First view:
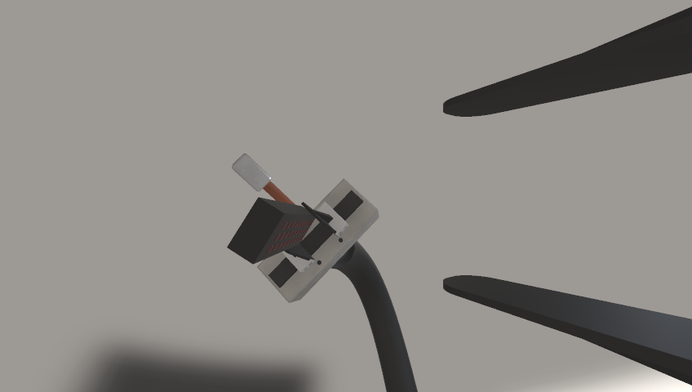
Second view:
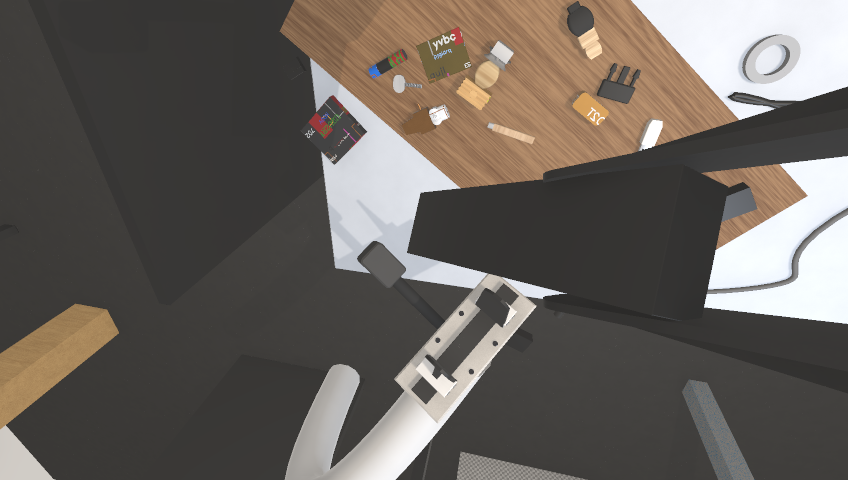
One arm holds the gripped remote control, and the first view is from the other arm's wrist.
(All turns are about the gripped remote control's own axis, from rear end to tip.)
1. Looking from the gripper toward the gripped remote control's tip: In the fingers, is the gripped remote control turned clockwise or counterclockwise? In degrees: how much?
Clockwise, 12°

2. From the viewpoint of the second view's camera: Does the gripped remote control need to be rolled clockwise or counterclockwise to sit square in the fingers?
Counterclockwise
